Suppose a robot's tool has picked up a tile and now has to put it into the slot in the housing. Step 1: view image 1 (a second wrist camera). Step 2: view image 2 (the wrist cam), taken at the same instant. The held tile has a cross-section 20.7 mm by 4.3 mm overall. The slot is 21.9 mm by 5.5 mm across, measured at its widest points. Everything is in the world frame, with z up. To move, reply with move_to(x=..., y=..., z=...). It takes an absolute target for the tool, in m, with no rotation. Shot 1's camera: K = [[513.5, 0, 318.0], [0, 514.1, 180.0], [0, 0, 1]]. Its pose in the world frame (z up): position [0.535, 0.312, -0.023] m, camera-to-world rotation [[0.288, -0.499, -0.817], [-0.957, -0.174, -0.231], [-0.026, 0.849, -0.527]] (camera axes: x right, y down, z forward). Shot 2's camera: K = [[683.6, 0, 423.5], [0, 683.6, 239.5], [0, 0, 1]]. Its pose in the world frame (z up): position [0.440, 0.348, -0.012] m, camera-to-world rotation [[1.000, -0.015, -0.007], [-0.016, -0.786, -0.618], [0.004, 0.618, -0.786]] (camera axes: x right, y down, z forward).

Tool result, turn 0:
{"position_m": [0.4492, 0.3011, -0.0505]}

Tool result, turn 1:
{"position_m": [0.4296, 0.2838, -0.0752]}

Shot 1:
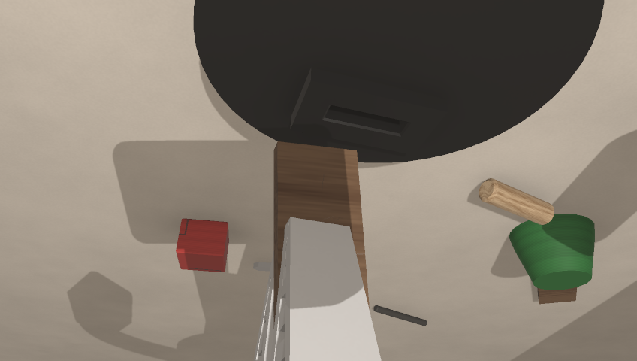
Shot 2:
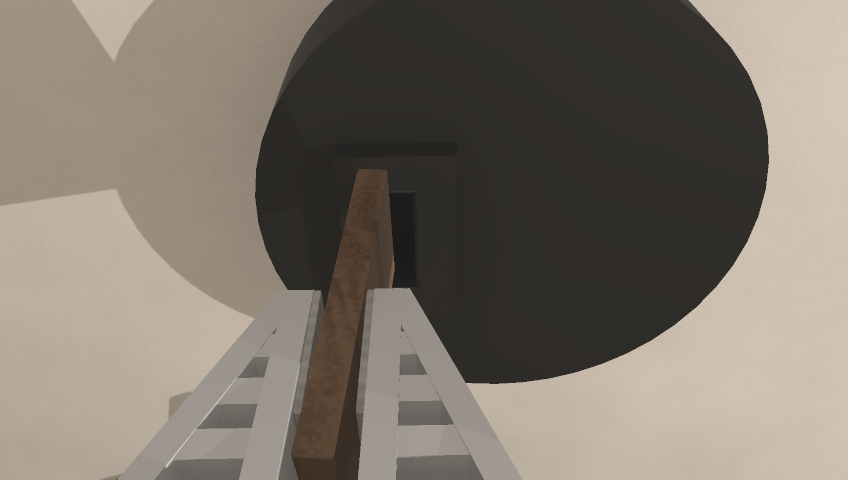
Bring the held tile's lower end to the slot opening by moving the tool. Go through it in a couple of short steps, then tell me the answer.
Now at [0.4296, 0.2838, -0.0752]
Move by [0.0027, -0.0131, -0.0104]
x: 0.4296 + 0.0027 = 0.4323
y: 0.2838 - 0.0131 = 0.2707
z: -0.0752 - 0.0104 = -0.0856
Answer: move_to(x=0.4323, y=0.2707, z=-0.0856)
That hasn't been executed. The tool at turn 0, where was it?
[0.4492, 0.3011, -0.0505]
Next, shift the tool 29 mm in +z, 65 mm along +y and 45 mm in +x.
move_to(x=0.4746, y=0.3488, z=-0.0462)
